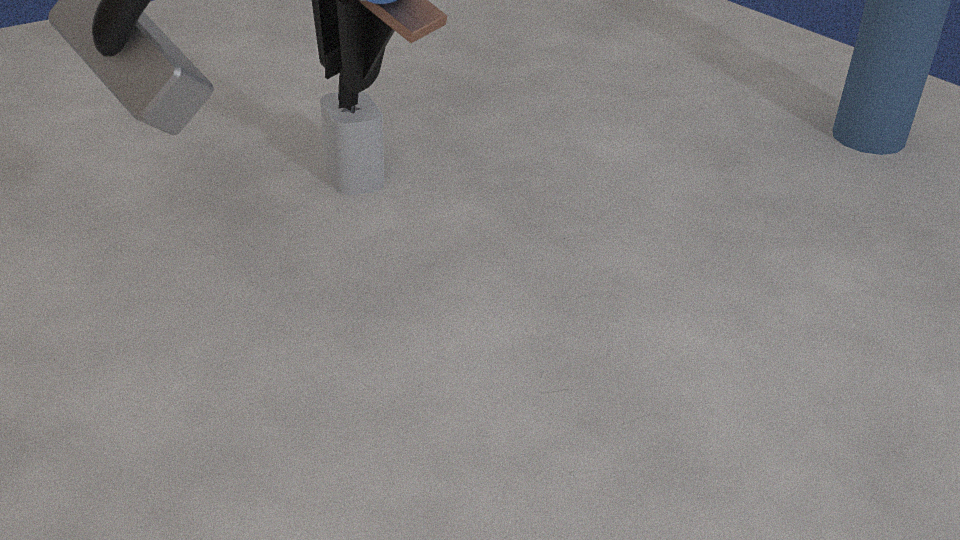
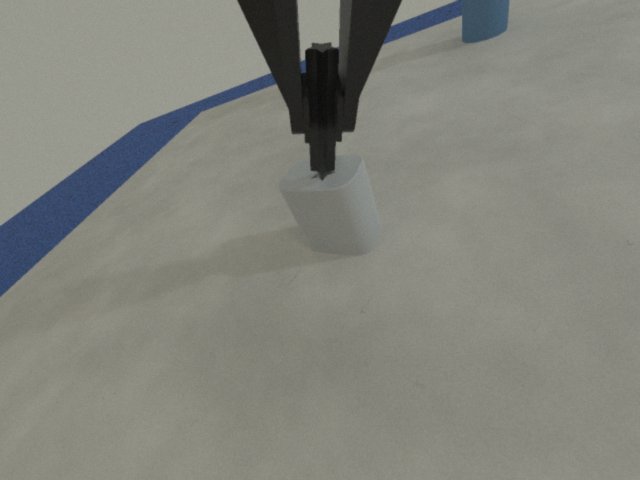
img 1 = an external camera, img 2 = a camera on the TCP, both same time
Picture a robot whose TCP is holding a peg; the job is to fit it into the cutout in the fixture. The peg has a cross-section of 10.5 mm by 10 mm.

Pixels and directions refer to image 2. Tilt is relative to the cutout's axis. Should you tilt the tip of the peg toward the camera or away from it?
toward
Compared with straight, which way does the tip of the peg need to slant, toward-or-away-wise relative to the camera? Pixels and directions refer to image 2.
Toward the camera
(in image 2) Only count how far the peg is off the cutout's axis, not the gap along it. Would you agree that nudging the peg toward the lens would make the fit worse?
Yes
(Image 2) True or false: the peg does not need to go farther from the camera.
False
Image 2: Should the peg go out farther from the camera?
Yes
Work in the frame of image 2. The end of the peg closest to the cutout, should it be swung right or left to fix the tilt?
It should be swung right.
